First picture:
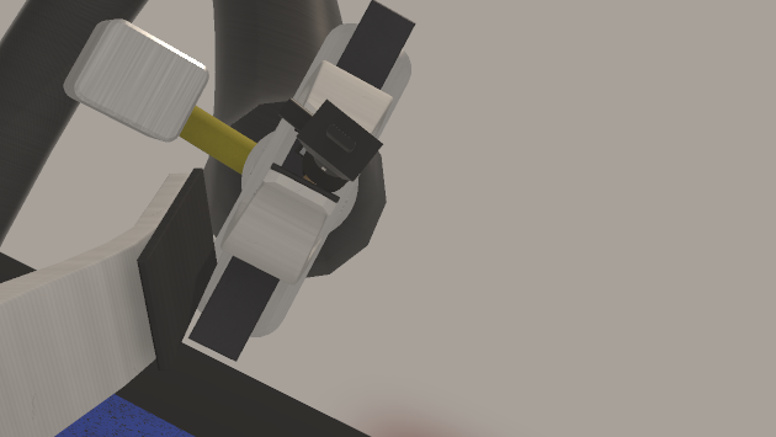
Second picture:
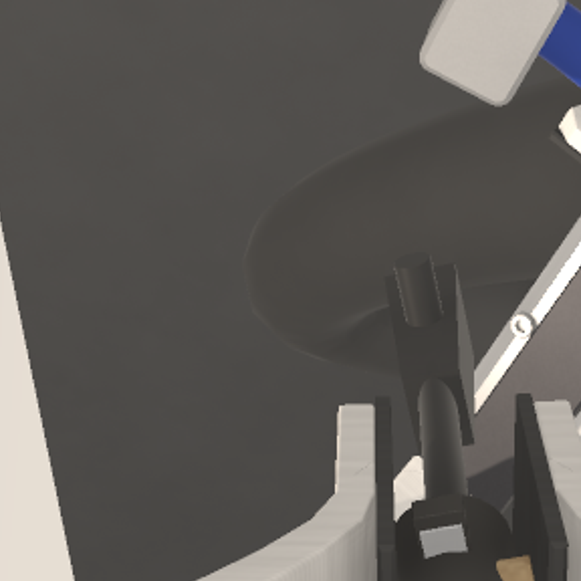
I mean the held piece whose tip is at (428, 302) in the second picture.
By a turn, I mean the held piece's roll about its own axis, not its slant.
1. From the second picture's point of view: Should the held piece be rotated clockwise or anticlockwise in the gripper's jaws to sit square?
clockwise

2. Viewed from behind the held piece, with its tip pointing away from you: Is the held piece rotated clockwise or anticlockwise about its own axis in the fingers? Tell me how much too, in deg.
anticlockwise, 11 deg
